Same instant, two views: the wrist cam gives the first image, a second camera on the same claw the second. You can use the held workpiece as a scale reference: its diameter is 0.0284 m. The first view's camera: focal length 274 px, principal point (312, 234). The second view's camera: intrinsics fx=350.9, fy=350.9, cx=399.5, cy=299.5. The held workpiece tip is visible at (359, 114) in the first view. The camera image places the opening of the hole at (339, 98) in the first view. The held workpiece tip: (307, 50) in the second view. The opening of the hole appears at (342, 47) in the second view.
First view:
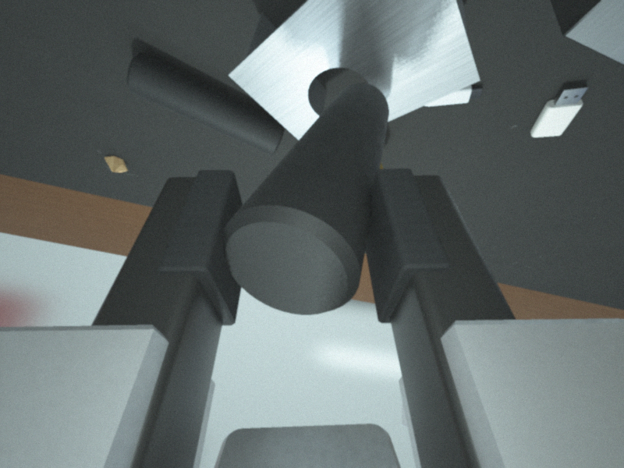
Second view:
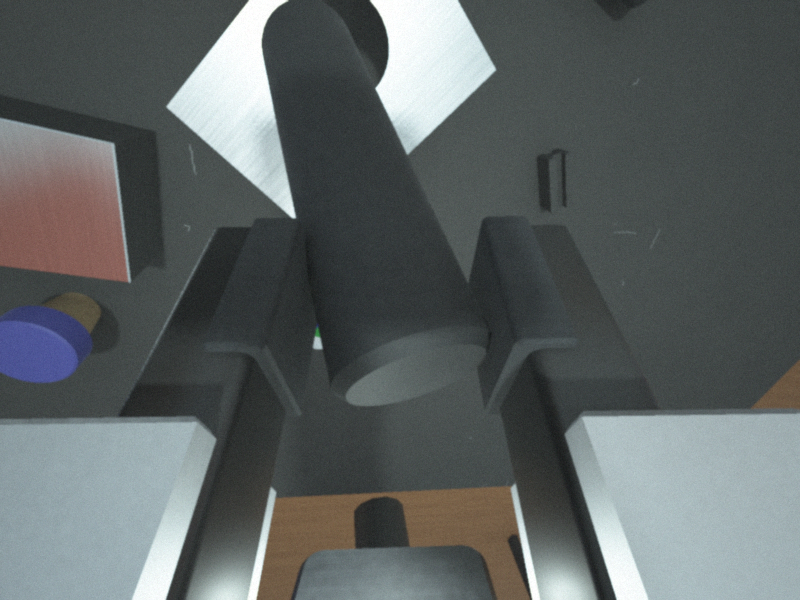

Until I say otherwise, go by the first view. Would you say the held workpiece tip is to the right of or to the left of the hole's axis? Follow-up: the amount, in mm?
right, 11.4 mm
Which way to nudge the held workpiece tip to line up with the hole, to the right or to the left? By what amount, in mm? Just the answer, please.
left, 11.4 mm
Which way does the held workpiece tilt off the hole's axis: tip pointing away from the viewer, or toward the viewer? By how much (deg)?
away, 27.3 degrees
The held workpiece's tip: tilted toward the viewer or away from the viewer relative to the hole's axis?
away
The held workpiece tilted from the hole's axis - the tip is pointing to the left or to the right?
right
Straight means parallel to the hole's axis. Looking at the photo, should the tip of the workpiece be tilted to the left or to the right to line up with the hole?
To the left.
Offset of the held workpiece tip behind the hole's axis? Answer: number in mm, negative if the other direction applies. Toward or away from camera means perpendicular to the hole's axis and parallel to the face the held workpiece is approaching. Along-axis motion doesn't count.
-1.1
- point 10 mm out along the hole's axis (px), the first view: (337, 112)
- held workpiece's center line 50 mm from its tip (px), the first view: (341, 152)
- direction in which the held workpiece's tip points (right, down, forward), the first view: [0.26, -0.60, 0.75]
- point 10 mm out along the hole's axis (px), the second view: (343, 45)
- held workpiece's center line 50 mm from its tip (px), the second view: (340, 148)
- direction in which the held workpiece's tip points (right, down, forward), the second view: [-0.29, -0.83, 0.48]
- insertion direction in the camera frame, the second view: [-0.17, -0.52, 0.83]
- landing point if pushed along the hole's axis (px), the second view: (309, 52)
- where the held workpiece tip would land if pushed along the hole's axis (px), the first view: (361, 98)
